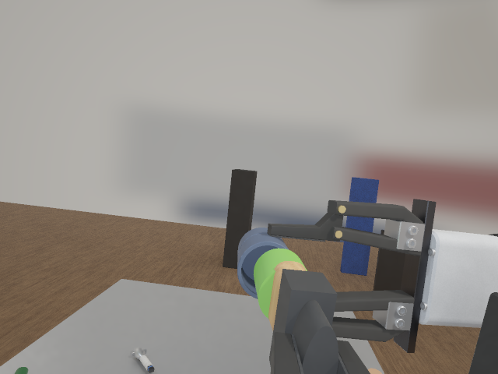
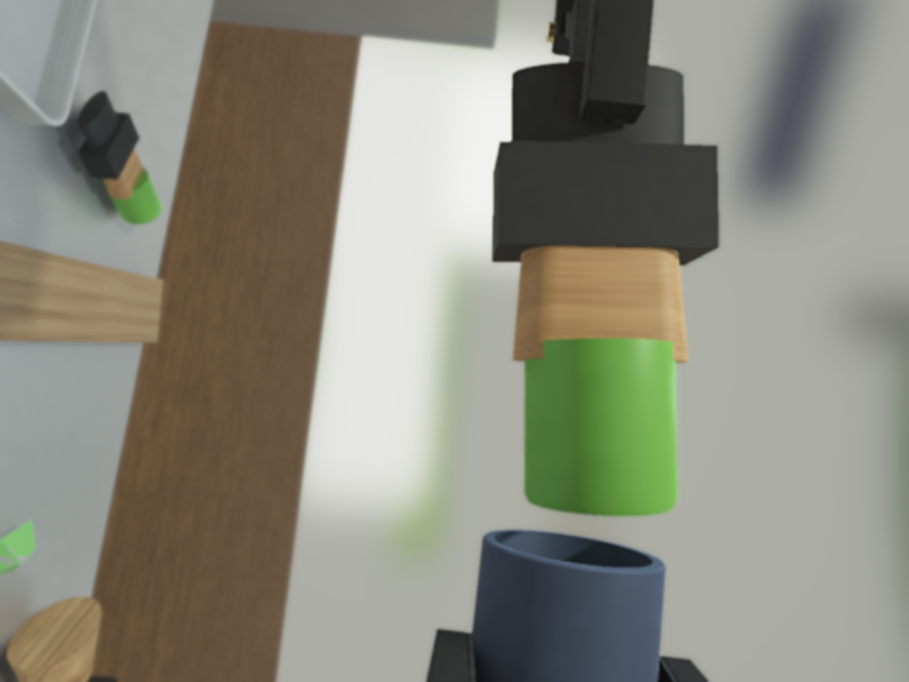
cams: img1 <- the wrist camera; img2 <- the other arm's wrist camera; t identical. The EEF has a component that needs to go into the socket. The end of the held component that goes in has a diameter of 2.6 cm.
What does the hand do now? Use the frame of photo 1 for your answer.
Tilt the component's rear end 6.7° toward the camera, pivoting on its leading end. Shift the component 5.6 mm left. Then slide it straight in.
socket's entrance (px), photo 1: x=267, y=271
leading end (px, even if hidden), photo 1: x=278, y=271
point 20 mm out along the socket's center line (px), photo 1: x=270, y=283
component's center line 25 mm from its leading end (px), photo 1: x=286, y=294
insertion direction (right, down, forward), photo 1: [-0.03, -0.04, 1.00]
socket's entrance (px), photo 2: x=571, y=547
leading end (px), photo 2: x=598, y=502
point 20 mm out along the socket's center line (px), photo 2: x=581, y=435
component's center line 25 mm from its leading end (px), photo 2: x=598, y=358
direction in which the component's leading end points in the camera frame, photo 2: [-0.02, 1.00, -0.08]
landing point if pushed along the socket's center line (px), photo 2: x=593, y=555
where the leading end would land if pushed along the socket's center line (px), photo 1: x=276, y=267
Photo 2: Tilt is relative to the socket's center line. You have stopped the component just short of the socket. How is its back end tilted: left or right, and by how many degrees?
Left, 5.1°
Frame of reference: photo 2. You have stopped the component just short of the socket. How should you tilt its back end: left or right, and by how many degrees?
Right, 5.1°
